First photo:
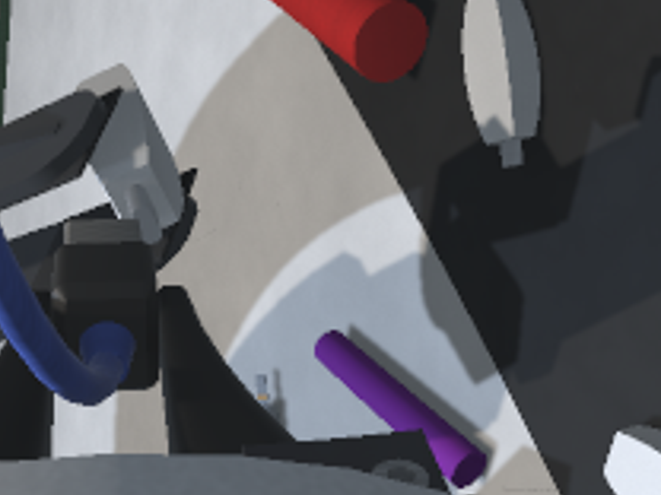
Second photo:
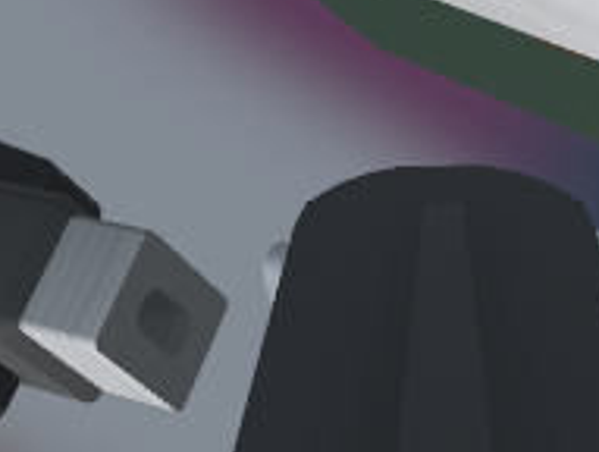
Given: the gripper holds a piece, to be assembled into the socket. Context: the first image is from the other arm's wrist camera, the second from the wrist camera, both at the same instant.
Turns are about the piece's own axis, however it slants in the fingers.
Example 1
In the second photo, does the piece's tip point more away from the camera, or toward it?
away
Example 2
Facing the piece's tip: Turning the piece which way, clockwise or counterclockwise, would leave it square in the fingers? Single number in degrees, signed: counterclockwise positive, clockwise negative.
+15
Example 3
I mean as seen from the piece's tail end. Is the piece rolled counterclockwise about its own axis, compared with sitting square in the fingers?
yes
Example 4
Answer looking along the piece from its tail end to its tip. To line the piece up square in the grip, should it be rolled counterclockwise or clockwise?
clockwise
